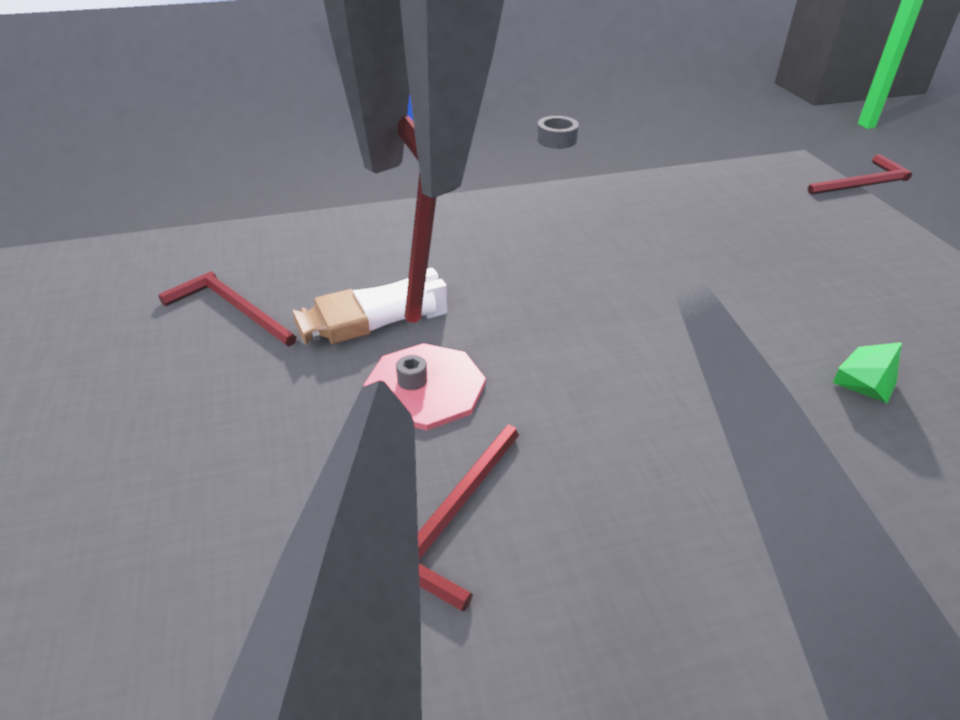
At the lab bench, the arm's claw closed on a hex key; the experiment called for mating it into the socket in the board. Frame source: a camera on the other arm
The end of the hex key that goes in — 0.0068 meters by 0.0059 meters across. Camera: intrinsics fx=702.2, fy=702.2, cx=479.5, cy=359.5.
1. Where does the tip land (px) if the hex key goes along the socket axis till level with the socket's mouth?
(415, 356)

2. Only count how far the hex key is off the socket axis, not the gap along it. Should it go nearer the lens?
Yes

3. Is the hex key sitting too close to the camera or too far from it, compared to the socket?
Too far

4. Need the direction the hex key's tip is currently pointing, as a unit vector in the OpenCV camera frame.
[-0.15, 0.67, 0.72]

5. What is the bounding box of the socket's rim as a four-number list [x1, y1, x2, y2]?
[403, 358, 419, 369]

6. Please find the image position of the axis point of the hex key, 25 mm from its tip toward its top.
(418, 269)

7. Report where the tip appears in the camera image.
(412, 317)

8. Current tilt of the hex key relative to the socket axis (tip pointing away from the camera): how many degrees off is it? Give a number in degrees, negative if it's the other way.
8

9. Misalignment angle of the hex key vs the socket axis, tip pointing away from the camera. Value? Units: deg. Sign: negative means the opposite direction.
8

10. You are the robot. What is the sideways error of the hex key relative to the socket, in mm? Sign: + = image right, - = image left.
+2 mm

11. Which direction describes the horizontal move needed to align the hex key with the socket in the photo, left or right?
Left

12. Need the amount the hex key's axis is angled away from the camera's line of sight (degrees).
46

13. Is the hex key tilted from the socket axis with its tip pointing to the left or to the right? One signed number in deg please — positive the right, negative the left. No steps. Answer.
-8

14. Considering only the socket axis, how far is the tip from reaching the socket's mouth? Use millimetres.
20 mm

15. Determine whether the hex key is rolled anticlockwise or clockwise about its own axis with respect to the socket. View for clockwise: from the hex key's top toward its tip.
Clockwise
